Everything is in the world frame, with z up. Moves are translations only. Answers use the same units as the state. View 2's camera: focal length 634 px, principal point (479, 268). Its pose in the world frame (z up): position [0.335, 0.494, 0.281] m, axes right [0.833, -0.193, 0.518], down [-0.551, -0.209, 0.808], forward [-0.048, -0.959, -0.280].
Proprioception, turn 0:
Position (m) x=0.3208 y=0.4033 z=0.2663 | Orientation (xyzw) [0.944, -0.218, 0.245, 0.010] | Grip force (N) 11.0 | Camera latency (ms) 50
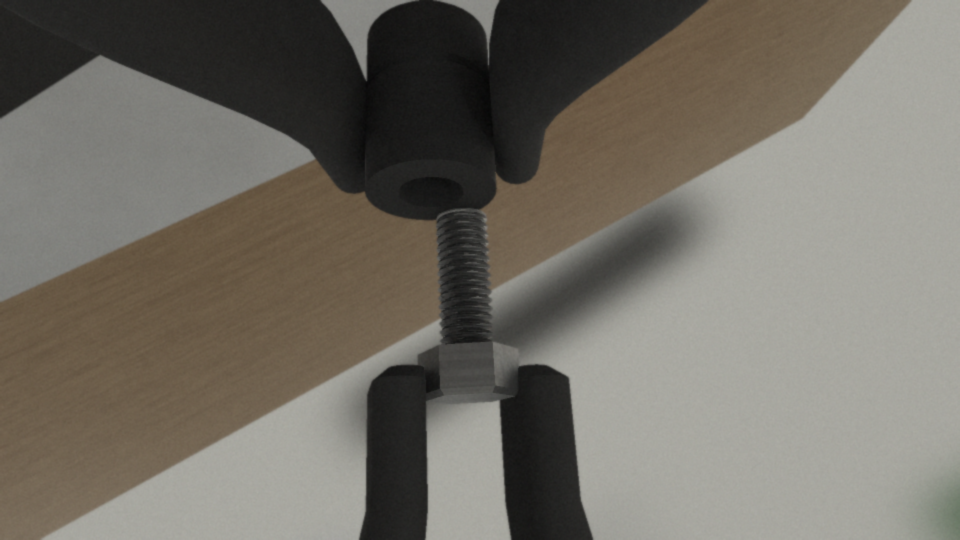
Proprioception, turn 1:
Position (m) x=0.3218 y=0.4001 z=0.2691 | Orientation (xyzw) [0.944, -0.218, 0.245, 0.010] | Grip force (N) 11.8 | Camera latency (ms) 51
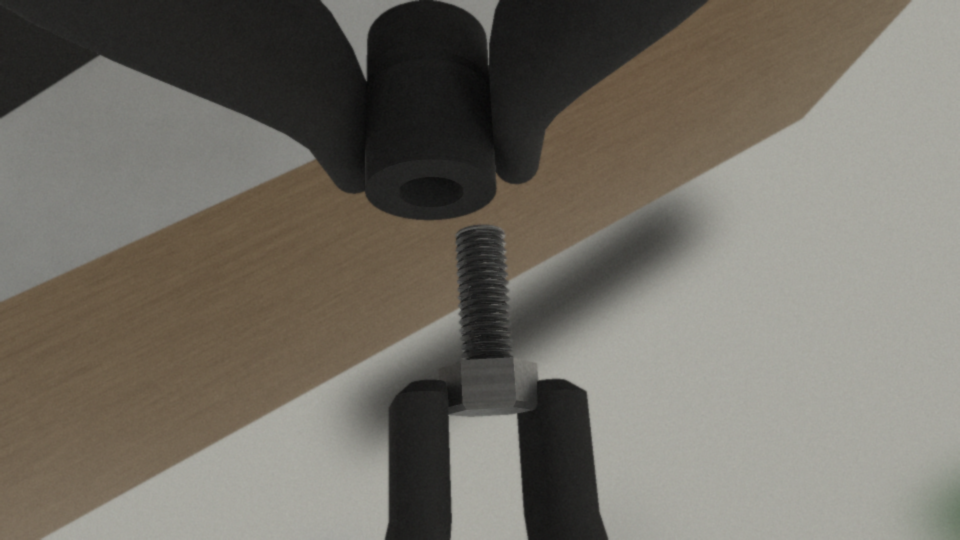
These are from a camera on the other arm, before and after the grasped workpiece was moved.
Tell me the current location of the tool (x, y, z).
x=0.3218 y=0.4001 z=0.2691
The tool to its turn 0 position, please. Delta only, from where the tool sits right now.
x=-0.0010 y=0.0032 z=-0.0028
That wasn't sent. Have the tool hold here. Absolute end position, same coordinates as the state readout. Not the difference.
x=0.3218 y=0.4001 z=0.2691
